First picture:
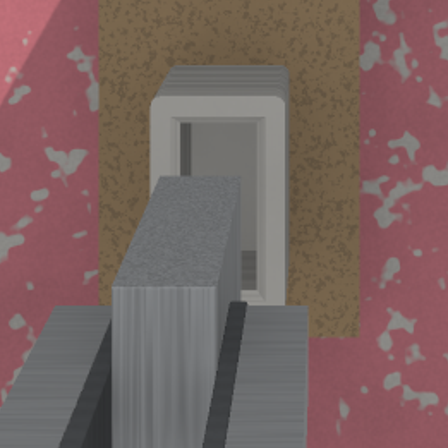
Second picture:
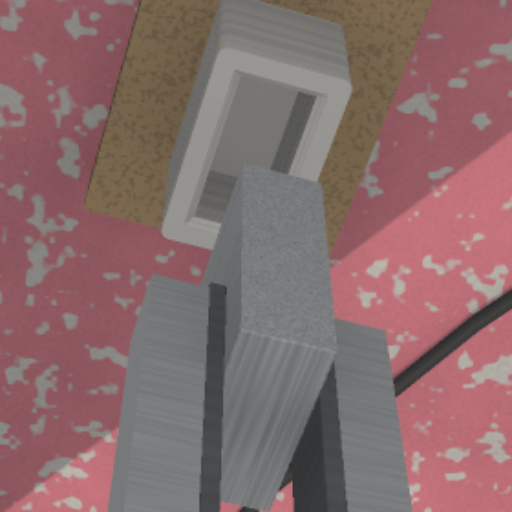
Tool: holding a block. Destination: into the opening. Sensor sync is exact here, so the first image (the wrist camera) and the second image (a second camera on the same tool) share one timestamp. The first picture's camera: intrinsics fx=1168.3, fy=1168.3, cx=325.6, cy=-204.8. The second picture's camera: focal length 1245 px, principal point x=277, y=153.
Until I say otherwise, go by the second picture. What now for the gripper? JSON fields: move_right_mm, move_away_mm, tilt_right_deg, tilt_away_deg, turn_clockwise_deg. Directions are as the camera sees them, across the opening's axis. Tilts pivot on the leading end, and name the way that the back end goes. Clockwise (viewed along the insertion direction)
{"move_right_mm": -0.1, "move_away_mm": -0.2, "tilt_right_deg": 0, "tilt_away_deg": 0, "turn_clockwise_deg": 0}
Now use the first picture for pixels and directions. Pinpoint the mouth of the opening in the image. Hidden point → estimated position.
x=217, y=209
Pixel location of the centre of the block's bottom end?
x=200, y=268
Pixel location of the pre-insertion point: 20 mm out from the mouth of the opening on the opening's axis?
x=204, y=261
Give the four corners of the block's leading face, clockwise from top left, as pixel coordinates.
x=160, y=175, x=241, y=175, x=241, y=361, x=160, y=361
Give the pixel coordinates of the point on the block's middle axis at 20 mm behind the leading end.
x=182, y=337
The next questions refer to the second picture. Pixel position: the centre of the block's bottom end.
x=254, y=247
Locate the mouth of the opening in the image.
x=253, y=162
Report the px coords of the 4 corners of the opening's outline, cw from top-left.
x=240, y=79, x=317, y=100, x=265, y=239, x=193, y=221
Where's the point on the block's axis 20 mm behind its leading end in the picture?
x=255, y=338
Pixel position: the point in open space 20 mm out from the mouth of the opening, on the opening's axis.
x=254, y=234
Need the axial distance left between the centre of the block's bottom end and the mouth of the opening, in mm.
23 mm
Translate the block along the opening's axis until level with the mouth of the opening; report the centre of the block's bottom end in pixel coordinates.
x=254, y=163
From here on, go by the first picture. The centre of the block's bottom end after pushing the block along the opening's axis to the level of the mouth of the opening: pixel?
x=216, y=208
